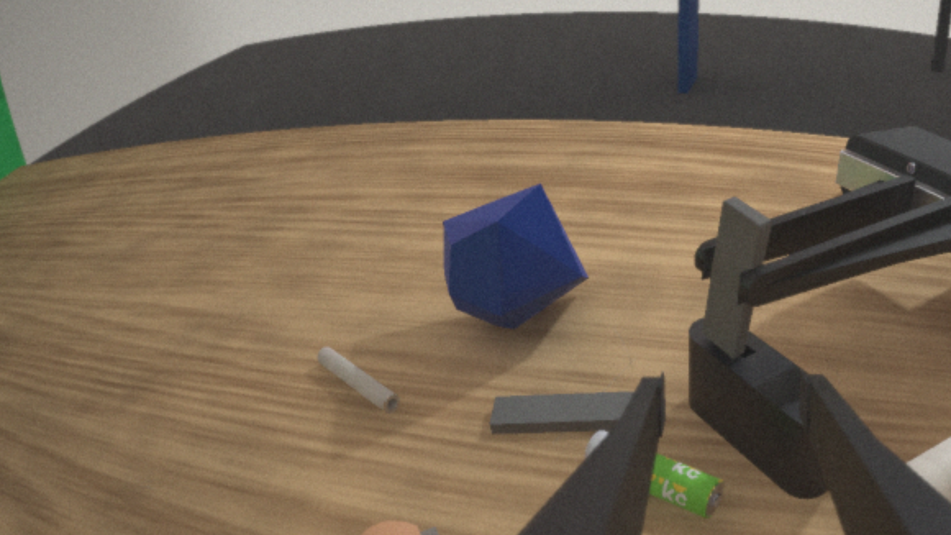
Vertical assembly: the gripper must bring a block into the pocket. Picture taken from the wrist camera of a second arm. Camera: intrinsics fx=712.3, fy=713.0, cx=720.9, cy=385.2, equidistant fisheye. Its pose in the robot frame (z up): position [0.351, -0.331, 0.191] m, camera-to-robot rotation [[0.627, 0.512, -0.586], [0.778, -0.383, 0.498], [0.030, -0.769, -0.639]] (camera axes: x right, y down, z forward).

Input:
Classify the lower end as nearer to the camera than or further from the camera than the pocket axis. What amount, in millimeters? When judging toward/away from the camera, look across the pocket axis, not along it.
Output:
2 mm nearer
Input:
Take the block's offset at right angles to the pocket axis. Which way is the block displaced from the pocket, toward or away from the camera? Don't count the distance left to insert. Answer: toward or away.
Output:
toward
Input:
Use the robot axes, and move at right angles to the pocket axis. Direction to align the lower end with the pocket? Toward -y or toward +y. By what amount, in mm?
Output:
5 mm +y
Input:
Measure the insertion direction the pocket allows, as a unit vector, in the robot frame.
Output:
[0.00, 0.00, -1.00]
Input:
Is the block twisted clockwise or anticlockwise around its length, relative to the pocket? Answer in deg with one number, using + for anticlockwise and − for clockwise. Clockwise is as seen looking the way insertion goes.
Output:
5
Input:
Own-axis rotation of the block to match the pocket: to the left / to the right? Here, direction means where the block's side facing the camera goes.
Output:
left
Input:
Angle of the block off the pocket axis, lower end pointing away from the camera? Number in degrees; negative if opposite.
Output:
7
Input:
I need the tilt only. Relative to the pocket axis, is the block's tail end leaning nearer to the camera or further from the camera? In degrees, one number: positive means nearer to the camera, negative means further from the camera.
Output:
7
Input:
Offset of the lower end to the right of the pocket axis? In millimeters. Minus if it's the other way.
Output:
-5
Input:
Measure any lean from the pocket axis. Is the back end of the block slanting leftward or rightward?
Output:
It slants rightward.
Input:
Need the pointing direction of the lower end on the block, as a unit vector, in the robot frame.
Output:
[-0.16, 0.00, -0.99]
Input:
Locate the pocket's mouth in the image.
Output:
(734, 343)
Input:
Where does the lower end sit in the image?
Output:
(722, 343)
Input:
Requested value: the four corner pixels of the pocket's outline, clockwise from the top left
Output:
(713, 335), (726, 329), (756, 352), (743, 358)
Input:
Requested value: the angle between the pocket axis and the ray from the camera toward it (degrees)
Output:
54
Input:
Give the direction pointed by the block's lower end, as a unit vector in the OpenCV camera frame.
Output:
[-0.13, 0.68, 0.73]
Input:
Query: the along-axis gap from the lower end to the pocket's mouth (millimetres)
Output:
1
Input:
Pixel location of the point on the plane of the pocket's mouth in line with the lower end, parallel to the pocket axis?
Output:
(722, 346)
